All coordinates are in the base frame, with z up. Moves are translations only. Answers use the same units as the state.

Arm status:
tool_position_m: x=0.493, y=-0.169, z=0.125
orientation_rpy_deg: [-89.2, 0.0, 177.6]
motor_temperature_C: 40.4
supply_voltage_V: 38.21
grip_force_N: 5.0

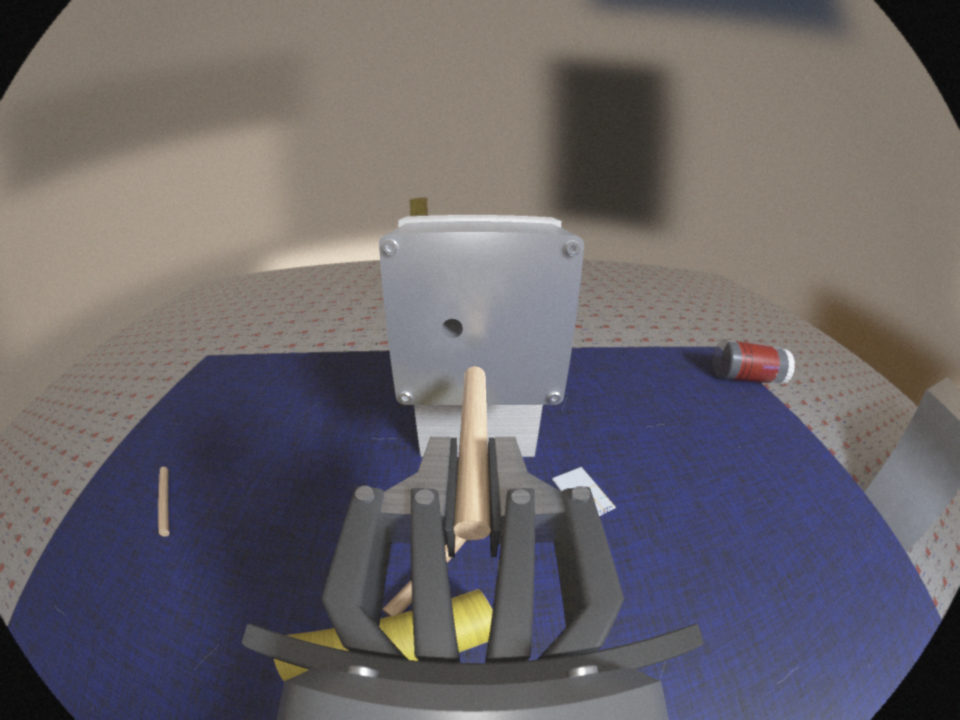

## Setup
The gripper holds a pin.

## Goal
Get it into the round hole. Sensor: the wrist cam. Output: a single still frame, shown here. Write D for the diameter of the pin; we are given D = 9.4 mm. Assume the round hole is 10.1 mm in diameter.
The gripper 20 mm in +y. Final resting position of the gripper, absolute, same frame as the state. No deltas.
x=0.493, y=-0.149, z=0.125
